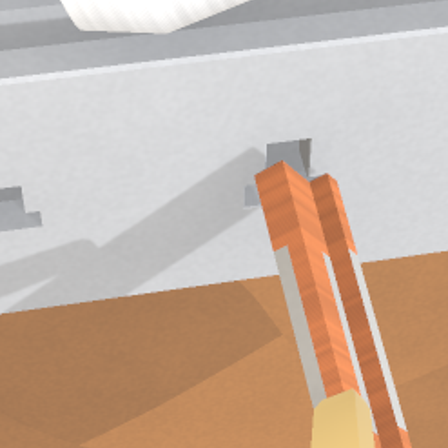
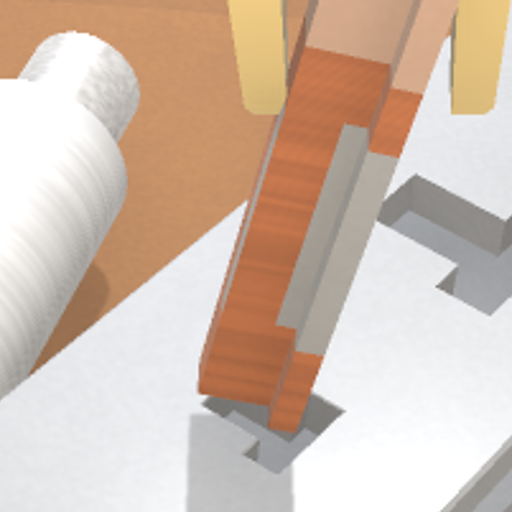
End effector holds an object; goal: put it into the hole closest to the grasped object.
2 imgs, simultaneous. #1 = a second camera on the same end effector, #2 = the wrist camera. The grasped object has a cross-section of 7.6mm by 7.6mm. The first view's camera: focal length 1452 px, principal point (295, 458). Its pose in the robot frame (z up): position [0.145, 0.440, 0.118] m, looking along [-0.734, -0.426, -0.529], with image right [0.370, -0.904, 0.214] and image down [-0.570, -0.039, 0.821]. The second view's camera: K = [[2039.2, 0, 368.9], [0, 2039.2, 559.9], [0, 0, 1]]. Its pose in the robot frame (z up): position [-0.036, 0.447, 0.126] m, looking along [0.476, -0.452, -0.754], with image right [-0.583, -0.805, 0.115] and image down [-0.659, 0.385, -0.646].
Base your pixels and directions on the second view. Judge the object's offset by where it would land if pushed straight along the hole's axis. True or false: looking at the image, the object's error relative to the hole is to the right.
False
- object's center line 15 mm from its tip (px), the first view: (320, 309)
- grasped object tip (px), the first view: (286, 181)
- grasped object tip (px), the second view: (247, 387)
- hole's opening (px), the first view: (287, 173)
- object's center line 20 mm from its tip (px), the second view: (310, 202)
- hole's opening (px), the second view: (265, 415)
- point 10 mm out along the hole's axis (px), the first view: (308, 245)
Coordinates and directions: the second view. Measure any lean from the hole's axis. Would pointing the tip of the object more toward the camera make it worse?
No
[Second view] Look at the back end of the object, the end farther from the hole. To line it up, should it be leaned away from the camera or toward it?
Away
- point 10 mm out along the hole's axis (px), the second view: (275, 319)
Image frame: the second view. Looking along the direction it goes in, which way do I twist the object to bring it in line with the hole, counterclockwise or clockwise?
Twist it 35° clockwise.
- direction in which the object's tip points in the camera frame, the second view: [-0.26, 0.57, 0.78]
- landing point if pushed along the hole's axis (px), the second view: (244, 410)
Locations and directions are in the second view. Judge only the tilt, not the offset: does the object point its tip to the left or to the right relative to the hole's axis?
left
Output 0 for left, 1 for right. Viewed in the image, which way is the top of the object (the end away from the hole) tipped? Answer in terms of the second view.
1
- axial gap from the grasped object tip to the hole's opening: 3 mm
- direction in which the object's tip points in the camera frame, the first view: [-0.22, -0.90, 0.38]
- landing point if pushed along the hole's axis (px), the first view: (281, 163)
